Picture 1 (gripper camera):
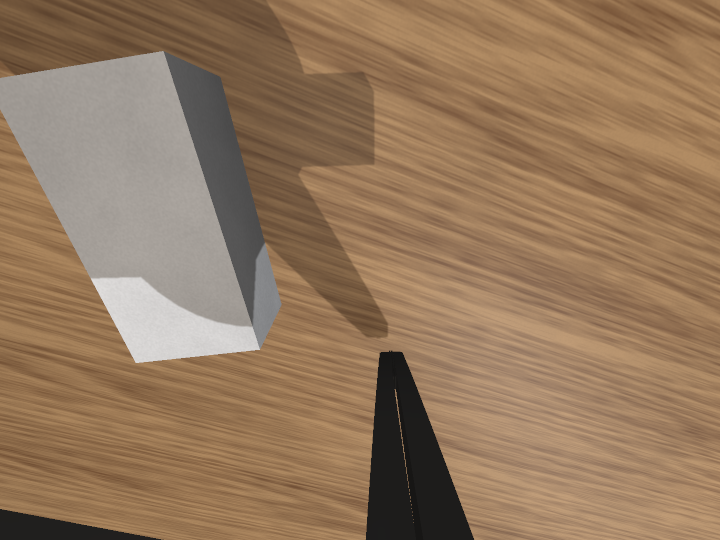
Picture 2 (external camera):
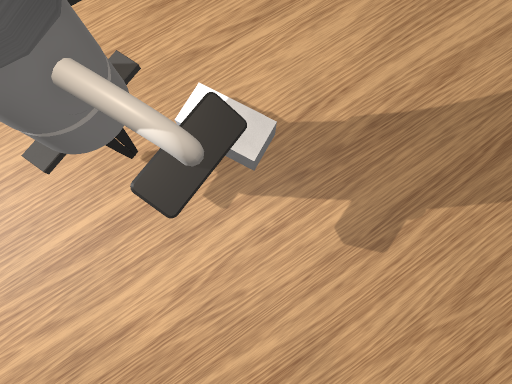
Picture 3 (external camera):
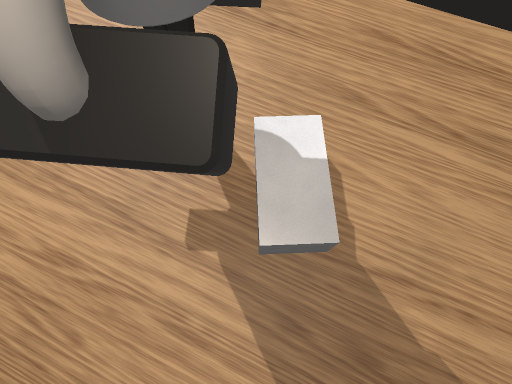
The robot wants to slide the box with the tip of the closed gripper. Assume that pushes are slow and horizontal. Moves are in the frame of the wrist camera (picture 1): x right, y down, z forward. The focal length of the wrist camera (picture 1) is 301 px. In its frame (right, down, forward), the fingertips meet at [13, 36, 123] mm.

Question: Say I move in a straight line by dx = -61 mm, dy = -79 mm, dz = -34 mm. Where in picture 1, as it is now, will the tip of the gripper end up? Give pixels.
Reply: [198, 122]

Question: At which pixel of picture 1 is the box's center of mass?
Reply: [176, 225]

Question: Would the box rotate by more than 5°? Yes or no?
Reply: Yes

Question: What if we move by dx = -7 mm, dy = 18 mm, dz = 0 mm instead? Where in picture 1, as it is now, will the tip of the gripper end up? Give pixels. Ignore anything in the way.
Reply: [372, 400]
